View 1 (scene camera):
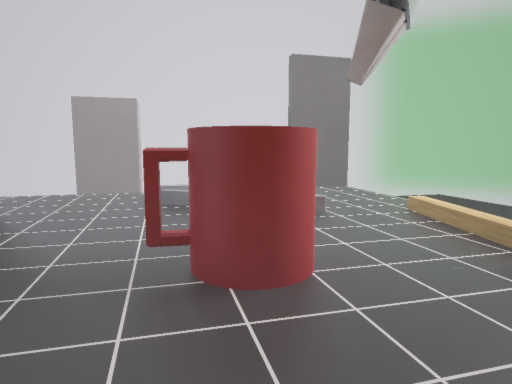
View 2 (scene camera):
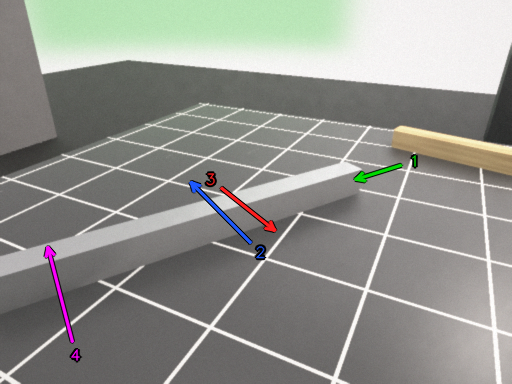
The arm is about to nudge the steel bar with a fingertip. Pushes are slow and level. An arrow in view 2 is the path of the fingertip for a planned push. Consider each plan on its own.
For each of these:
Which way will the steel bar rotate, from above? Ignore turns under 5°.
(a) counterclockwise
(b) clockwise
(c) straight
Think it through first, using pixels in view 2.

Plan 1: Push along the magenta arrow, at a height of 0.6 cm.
Center of mass: [214, 219]
Path: [72, 341] to [48, 247]
Looking along the push, its line passes 9.1 cm left of the center of mass.
Pushing on the left turns it clockwise.
Answer: b

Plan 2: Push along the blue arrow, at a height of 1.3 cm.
Center of mass: [214, 219]
Path: [250, 242] to [191, 182]
Looking along the push, its line passes 0.5 cm right of the center of mass.
Pushing on the right turns it counterclockwise.
Answer: a
